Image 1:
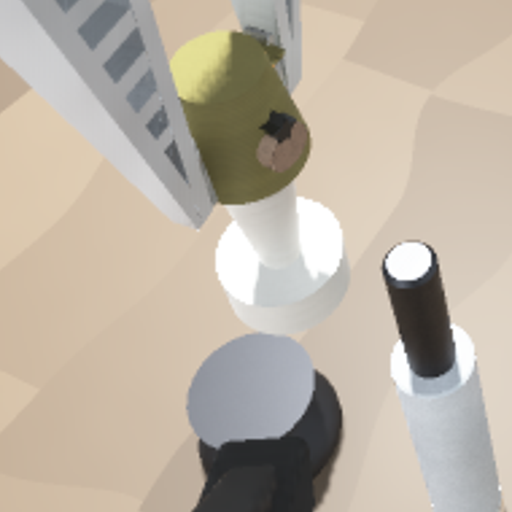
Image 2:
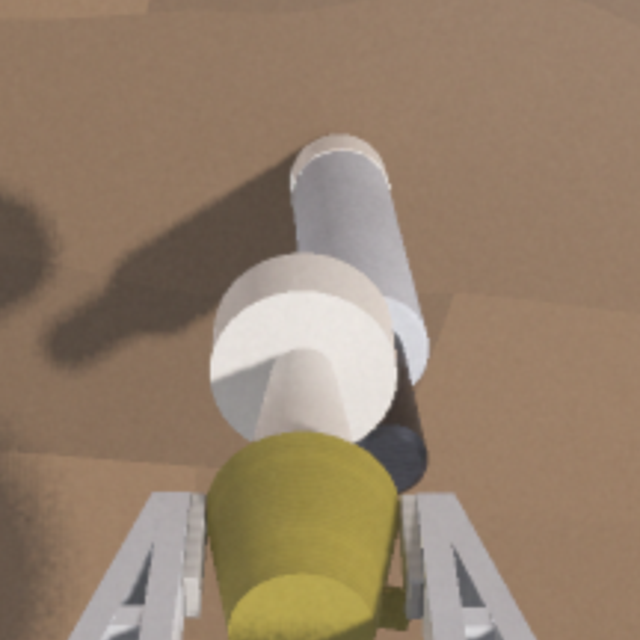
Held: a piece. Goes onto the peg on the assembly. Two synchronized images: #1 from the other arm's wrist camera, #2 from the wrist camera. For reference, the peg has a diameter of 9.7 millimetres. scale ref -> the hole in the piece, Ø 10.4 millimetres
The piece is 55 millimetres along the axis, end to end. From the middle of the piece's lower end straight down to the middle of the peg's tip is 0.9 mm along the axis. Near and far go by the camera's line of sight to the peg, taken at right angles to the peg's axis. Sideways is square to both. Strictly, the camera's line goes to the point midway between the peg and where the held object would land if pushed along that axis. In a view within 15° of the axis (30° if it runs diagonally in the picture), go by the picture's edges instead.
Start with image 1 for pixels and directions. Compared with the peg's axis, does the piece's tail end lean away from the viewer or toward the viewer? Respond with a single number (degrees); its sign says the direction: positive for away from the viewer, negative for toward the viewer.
-5
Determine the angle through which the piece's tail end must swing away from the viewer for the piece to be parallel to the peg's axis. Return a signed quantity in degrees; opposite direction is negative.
5
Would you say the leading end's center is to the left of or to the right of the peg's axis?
Left
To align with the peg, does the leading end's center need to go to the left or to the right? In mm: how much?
Right, 19.6 mm
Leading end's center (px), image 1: x=290, y=280
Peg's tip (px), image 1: x=408, y=261
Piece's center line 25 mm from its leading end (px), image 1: x=261, y=197
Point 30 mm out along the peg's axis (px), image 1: x=381, y=148
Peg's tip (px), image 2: x=388, y=464
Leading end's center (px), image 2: x=303, y=334
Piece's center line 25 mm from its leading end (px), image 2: x=302, y=449
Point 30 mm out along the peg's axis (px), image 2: x=412, y=599
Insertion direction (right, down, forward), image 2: [-0.04, -0.49, 0.87]
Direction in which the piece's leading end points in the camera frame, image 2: [0.00, -0.55, 0.84]
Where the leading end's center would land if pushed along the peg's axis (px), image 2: x=303, y=331
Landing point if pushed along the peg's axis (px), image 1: x=291, y=283
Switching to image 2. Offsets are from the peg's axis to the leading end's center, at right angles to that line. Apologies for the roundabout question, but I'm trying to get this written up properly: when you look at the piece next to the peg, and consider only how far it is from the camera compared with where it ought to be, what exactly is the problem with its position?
It's too close to the camera
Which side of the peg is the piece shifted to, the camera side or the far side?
The camera side, 18.5 mm.
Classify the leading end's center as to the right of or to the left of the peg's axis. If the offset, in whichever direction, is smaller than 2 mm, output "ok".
Left
